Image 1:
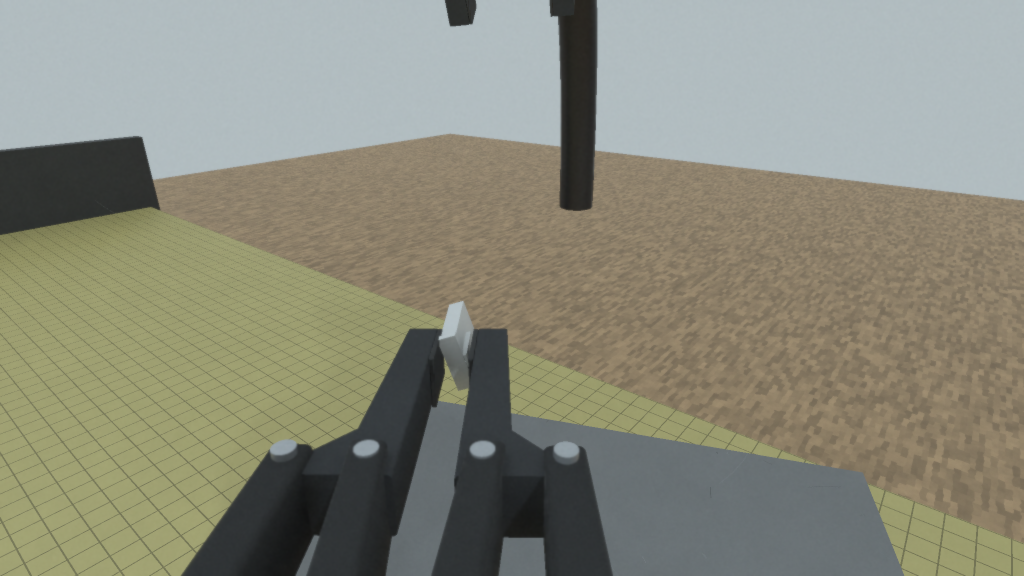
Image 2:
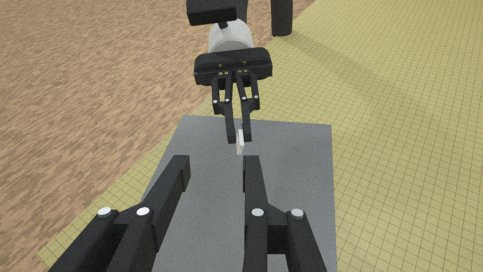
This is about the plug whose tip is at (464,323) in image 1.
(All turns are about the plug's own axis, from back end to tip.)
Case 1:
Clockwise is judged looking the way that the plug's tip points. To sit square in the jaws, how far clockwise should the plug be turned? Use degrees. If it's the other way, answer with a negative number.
17

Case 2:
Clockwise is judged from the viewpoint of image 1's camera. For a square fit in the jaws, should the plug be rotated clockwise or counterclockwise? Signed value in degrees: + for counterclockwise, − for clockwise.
-17

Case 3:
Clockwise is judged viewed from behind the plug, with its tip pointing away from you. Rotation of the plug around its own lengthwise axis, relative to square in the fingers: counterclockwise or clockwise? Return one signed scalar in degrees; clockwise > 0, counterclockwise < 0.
-17
